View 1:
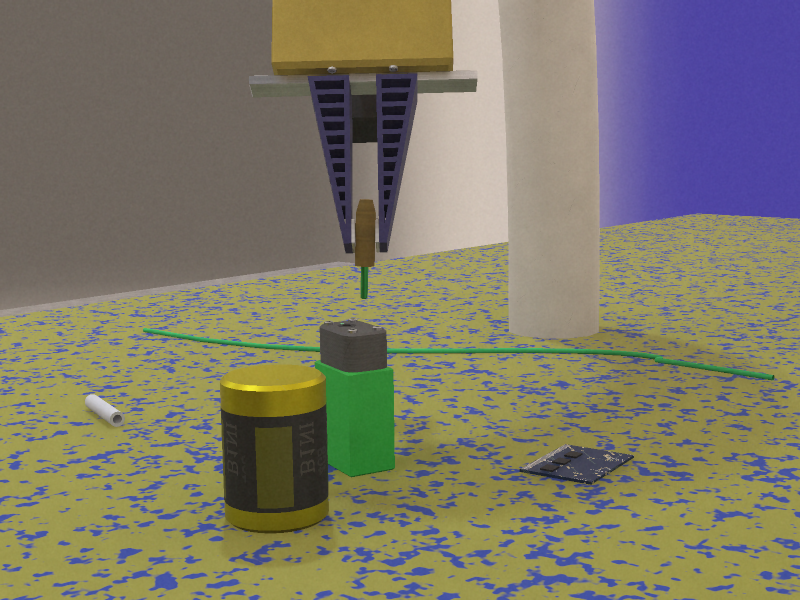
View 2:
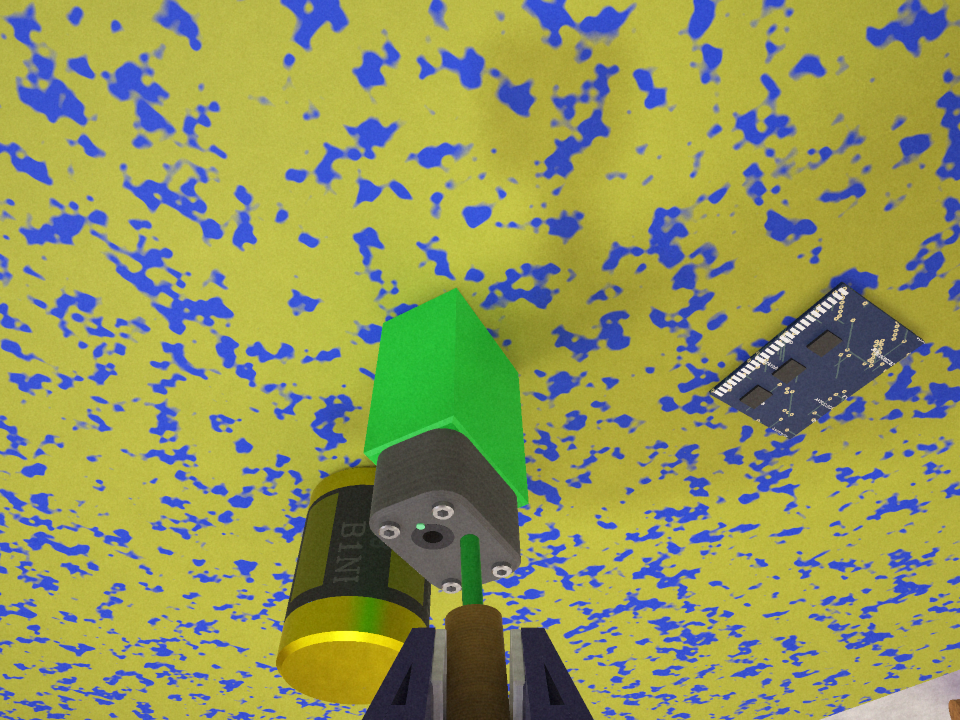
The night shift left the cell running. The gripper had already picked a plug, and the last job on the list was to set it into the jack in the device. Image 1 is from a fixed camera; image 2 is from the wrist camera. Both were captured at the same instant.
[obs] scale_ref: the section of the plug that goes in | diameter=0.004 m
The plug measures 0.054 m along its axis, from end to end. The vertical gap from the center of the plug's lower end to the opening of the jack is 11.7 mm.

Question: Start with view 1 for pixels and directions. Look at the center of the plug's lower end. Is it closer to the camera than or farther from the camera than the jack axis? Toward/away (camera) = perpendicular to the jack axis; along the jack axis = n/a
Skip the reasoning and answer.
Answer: Farther

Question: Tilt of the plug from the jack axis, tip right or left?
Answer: Left

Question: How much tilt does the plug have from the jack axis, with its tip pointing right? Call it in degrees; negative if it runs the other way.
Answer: -2.3

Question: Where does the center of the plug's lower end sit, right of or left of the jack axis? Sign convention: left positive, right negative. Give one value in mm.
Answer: -9.5
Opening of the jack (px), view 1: [346, 325]
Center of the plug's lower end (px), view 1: [363, 298]
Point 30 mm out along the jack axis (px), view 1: [345, 269]
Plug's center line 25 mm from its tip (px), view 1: [365, 252]
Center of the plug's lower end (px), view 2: [469, 537]
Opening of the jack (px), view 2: [432, 536]
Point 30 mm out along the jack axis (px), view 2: [427, 662]
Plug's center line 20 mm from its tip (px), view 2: [474, 629]
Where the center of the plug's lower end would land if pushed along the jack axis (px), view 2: [469, 492]
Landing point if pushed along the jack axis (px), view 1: [364, 319]
